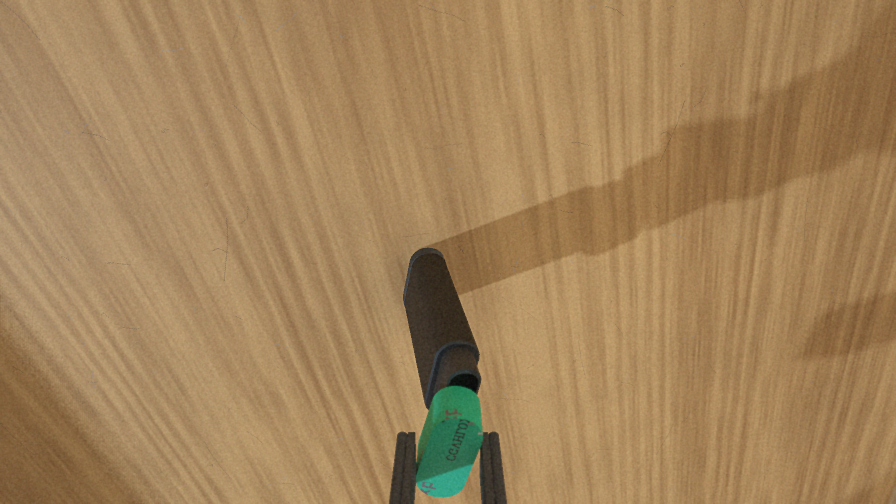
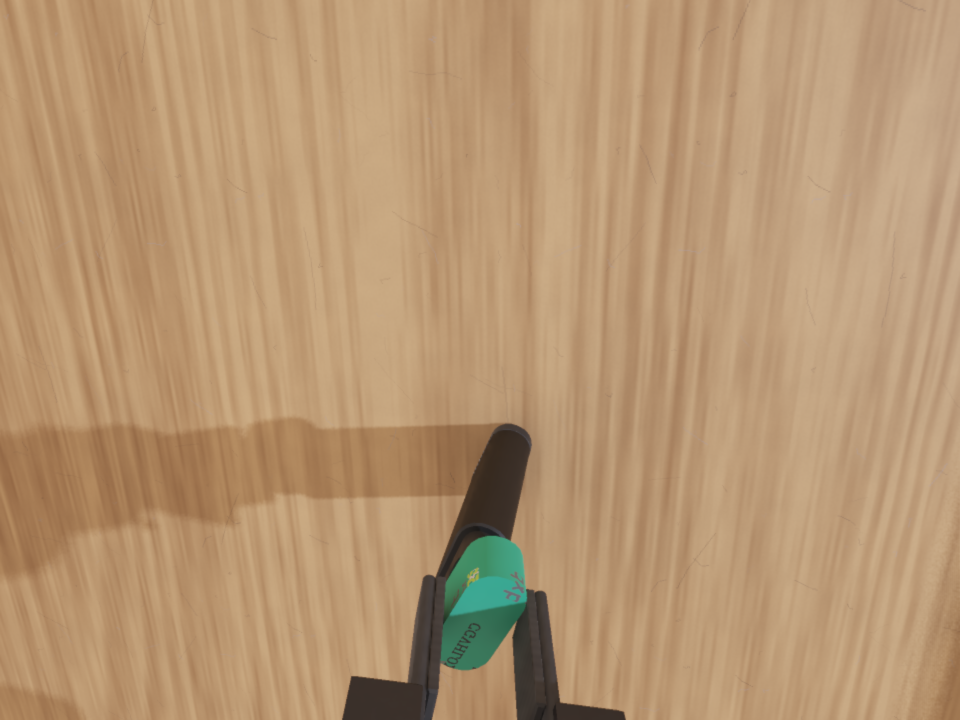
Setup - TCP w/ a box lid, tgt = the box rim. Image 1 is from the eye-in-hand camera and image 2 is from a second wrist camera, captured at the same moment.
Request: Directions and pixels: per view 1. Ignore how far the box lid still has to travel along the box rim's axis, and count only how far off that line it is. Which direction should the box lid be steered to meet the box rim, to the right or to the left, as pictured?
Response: It should be steered to the right.
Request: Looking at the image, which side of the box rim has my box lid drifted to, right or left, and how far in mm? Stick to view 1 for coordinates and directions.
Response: Left, 4.6 mm
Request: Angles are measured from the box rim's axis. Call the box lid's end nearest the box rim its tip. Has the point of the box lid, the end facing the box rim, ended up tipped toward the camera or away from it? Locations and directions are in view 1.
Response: Away from it
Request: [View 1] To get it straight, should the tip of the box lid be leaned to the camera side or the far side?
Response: Lean it 6° to the camera side.
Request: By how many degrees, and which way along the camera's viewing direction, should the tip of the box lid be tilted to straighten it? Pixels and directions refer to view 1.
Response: 6° toward the camera
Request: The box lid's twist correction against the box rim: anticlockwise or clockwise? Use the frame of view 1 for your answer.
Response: The twist correction is anticlockwise.
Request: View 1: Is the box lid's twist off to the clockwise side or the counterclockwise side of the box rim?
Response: clockwise
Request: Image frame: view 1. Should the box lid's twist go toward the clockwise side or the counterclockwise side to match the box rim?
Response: counterclockwise
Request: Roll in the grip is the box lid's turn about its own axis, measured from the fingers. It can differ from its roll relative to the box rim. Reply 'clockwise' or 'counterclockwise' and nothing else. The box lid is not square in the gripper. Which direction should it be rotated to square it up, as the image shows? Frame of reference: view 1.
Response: counterclockwise
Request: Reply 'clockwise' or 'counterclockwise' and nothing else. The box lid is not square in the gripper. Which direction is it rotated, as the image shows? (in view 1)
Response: clockwise
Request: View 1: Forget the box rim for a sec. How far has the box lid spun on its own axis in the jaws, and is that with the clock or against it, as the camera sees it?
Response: 16 degrees with the clock
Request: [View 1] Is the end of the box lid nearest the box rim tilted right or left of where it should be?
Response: right
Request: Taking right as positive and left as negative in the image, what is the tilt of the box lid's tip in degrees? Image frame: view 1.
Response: 10°
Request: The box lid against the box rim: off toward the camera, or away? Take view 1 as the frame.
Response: away
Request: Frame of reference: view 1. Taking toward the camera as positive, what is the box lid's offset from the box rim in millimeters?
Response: -5.9 mm
